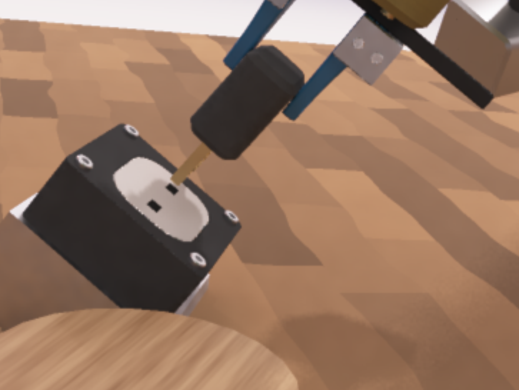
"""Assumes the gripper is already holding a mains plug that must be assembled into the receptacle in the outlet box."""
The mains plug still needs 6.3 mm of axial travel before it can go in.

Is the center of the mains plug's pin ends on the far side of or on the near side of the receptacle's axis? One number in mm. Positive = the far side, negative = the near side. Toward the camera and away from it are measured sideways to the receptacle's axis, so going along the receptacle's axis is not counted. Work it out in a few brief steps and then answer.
Tip at (183, 174), receptacle at (163, 197)
Gap along the axis ≈ 6.3 mm
Pushed straight in, it lands at (172, 186)
Its miss has a component of 14.1 px to the far side
Scale that way ≈ 1.07 px/mm
Offset = 14.1 / 1.07 = 13.2 mm
Answer: 13.2
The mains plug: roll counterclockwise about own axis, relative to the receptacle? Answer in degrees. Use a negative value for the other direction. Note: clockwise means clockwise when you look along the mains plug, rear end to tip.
0
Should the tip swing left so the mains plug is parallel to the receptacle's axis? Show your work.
Tip at (183, 174)
50 mm back along its center line: (273, 73)
If it were straight, that would be at (269, 70)
The difference has a component of 5.5 px right
At about 2.86 px/mm, that's 5.5 / 2.86 = 1.9 mm
Its rear end leans asin(1.9 / 50) = 2° that way, so its tip points left
Answer: no
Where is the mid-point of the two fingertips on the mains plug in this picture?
(259, 90)
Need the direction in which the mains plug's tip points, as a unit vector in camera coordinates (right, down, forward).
[-0.65, 0.73, 0.21]
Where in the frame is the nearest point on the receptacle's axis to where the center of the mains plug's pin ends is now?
(174, 184)
